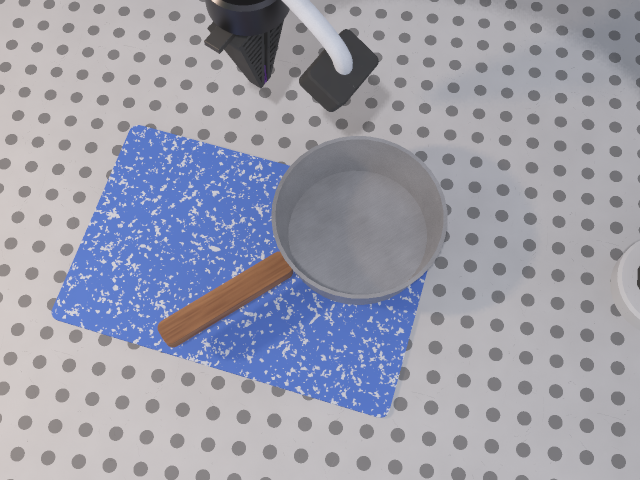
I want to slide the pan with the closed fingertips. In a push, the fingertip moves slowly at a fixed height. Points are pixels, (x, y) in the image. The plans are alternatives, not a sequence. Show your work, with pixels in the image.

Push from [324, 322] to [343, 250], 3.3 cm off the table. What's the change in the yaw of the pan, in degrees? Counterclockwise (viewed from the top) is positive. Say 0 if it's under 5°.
Center of mass: [350, 232]
Looking along the push, its line passes 0.1 cm left of the center of mass.
That leaves almost no lever to turn it.
Answer: 0

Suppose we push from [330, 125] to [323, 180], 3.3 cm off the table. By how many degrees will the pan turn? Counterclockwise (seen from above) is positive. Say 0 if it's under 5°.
Center of mass: [350, 232]
Looking along the push, its line passes 3.0 cm right of the center of mass.
Pushing on the right turns it counterclockwise.
Answer: 13

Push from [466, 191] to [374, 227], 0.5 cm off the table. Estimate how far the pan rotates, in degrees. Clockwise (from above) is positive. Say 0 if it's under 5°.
Center of mass: [350, 232]
The line of the push goes through the center of mass.
That leaves almost no lever to turn it.
Answer: 0

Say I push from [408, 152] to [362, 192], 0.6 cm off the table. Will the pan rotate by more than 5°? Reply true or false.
Center of mass: [350, 232]
Looking along the push, its line passes 2.5 cm right of the center of mass.
Pushing on the right turns it counterclockwise.
Answer: true

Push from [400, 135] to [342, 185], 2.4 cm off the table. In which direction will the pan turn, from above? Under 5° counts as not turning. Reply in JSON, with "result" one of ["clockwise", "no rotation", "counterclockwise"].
Center of mass: [350, 232]
Looking along the push, its line passes 3.7 cm right of the center of mass.
Pushing on the right turns it counterclockwise.
Answer: {"result": "counterclockwise"}

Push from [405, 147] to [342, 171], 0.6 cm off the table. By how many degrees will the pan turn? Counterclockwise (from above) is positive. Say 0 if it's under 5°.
Center of mass: [350, 232]
Looking along the push, its line passes 6.3 cm right of the center of mass.
Pushing on the right turns it counterclockwise.
Answer: 25
